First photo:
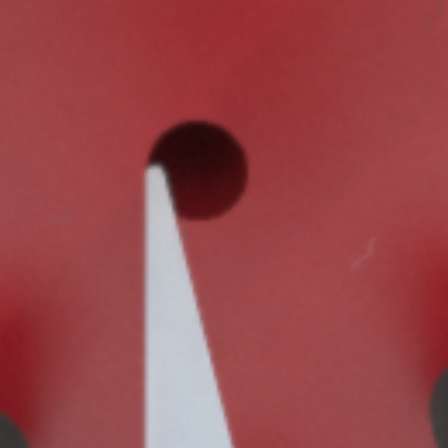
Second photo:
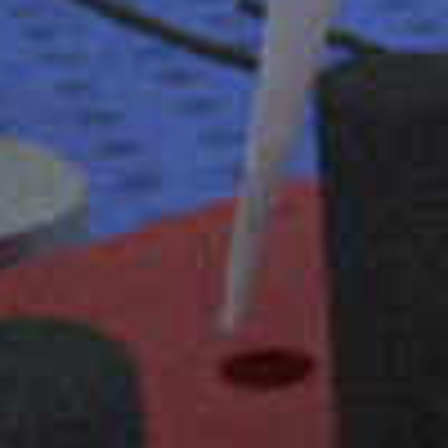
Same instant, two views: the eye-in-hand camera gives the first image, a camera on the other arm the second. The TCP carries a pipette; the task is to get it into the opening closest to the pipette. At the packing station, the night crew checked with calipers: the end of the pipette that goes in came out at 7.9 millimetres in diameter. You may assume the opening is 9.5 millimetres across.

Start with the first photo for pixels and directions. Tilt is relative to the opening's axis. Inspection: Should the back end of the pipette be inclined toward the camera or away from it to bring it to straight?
The back end should be inclined 14.1° toward the camera.
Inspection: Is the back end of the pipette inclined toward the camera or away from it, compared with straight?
The back end is inclined 14.1° away from the camera.
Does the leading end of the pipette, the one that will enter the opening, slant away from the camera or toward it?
toward
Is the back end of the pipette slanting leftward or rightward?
It slants rightward.
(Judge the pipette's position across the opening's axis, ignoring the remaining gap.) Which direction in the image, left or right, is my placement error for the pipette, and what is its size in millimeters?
Left, 4 mm
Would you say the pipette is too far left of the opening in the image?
Yes
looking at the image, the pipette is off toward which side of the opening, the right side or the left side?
the left side
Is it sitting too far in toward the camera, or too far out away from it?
Too far in toward the camera
